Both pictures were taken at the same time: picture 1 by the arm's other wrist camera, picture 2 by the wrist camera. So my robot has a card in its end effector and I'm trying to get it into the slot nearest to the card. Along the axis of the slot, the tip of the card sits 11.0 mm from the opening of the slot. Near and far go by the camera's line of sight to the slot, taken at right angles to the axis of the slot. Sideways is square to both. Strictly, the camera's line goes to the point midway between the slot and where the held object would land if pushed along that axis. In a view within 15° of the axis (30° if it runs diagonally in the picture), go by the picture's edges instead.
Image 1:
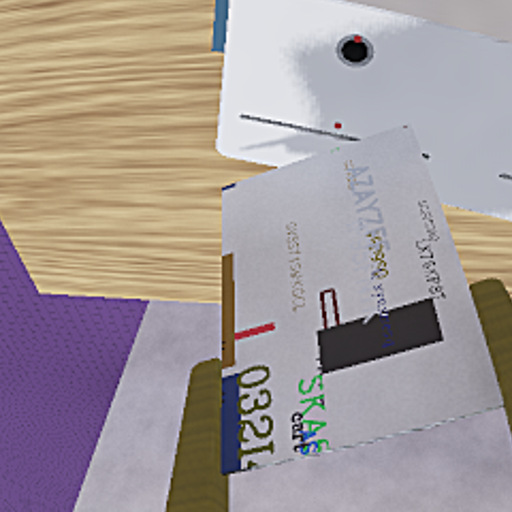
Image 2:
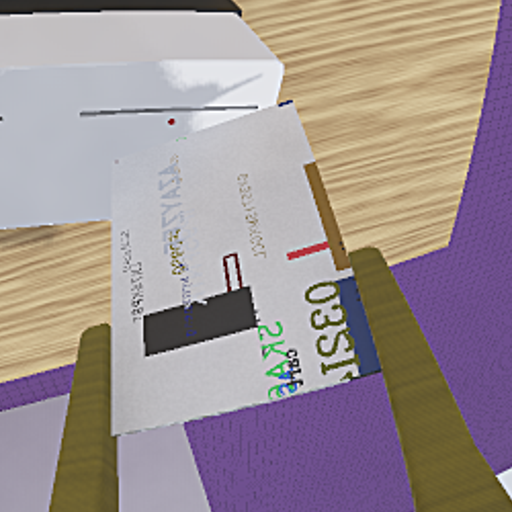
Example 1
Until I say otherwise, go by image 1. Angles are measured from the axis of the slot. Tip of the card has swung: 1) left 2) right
1
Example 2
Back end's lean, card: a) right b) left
a
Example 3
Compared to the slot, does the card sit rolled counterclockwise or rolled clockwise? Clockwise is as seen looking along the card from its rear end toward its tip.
Counterclockwise
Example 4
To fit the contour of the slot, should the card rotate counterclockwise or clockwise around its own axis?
Clockwise
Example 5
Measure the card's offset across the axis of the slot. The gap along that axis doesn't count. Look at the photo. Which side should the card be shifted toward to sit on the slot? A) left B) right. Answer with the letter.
B
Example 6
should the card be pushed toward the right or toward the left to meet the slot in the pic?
toward the right
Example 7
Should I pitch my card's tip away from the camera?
No.
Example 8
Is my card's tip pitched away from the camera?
Yes.
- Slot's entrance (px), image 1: (335, 136)
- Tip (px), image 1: (314, 155)
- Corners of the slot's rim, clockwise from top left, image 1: (243, 115), (426, 155), (425, 158), (243, 119)
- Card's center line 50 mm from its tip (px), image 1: (337, 296)
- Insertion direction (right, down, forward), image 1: [0.22, -0.74, 0.64]
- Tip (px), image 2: (200, 131)
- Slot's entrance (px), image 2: (173, 110)
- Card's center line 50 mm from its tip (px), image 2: (222, 265)
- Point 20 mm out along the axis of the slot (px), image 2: (194, 149)
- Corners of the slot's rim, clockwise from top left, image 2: (84, 112), (255, 106), (254, 110), (83, 116)
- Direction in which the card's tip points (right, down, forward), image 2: [0.01, -0.73, 0.69]
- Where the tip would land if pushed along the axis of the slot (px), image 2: (188, 110)
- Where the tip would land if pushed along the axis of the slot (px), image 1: (319, 132)
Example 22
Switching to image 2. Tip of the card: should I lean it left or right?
Left.
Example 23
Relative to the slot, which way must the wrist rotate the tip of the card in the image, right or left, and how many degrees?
Left, 12 degrees
